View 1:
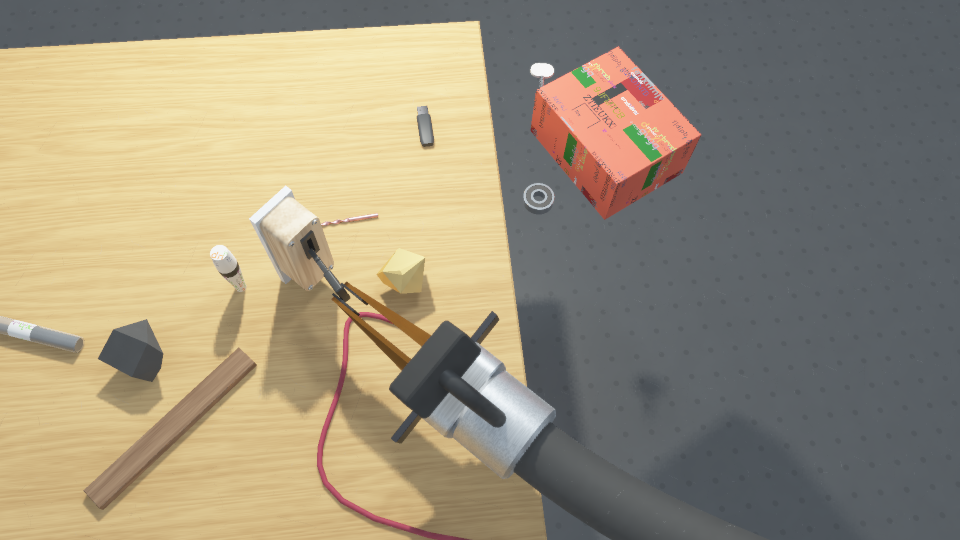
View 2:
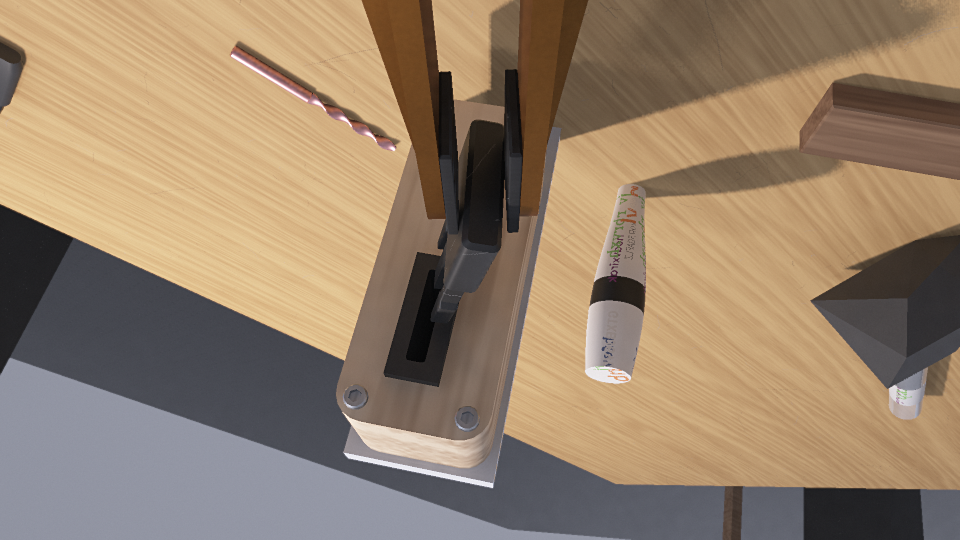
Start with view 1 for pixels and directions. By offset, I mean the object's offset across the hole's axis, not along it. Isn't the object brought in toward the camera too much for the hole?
No
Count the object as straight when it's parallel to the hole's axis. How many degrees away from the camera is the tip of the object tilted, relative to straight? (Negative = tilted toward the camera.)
4°
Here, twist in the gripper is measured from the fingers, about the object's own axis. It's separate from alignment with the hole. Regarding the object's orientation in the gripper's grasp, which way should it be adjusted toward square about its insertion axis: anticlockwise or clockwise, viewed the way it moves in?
Anticlockwise
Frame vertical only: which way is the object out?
Toward the bottom
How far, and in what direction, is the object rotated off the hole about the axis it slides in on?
9 degrees counterclockwise
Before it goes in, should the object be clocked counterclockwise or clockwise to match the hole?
clockwise
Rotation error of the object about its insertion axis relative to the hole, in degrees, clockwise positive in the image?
-9
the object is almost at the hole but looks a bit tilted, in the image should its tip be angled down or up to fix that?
its tip should be angled down.
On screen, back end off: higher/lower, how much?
Lower, 13°
